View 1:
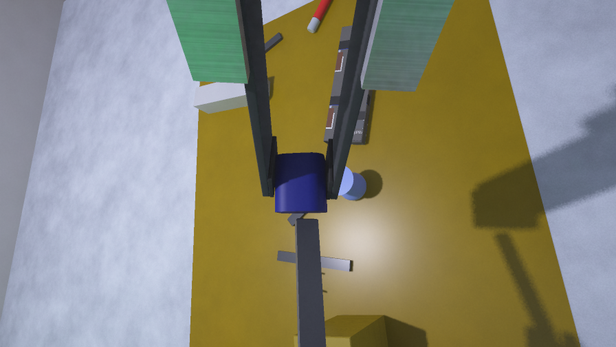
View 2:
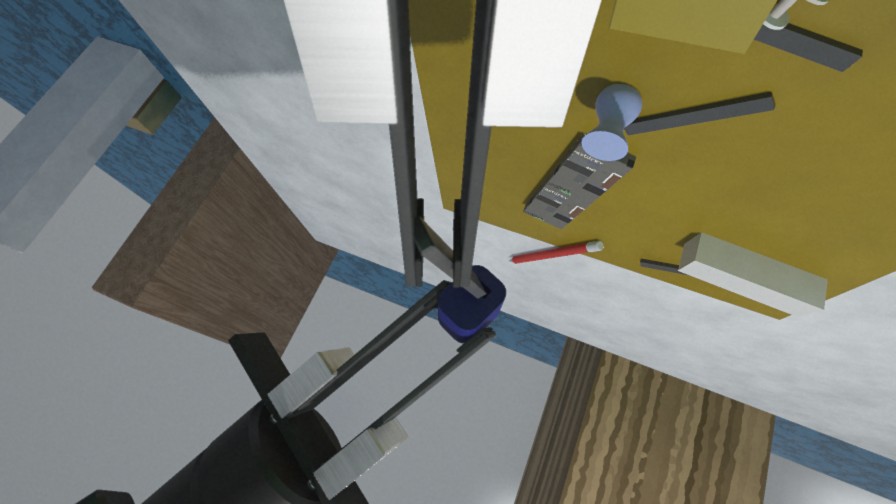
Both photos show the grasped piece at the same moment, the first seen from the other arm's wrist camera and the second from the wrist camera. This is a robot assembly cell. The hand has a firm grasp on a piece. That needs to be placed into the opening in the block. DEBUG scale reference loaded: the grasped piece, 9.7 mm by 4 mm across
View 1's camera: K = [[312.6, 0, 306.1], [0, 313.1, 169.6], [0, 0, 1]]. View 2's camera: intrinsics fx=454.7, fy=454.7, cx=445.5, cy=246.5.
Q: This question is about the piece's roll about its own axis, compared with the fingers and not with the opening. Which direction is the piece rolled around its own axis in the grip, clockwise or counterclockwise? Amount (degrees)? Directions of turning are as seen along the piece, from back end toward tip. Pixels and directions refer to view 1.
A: 28° counterclockwise
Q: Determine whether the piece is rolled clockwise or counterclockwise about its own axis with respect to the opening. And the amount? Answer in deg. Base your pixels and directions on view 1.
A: 19° clockwise
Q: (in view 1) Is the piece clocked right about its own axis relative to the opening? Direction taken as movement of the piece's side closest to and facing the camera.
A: Yes
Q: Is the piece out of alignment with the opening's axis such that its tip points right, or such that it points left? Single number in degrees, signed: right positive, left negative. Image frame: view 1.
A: -1
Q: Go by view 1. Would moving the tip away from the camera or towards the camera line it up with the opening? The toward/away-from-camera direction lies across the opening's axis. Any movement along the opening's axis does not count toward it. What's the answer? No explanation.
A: Away
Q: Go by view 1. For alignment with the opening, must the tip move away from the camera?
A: Yes
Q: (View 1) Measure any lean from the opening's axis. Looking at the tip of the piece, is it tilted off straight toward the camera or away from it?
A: Away
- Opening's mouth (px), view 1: (306, 212)
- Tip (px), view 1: (306, 219)
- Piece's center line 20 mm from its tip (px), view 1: (308, 266)
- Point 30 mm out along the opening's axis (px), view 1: (307, 282)
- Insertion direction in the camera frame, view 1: [-0.02, -0.99, 0.17]
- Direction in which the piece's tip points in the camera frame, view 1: [-0.04, -0.88, 0.47]
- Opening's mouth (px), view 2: (479, 286)
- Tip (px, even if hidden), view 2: (476, 286)
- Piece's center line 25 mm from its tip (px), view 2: (464, 274)
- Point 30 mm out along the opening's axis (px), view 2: (486, 257)
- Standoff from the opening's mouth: 3.1 mm
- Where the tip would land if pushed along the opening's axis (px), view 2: (476, 288)
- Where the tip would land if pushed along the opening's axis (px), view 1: (306, 212)
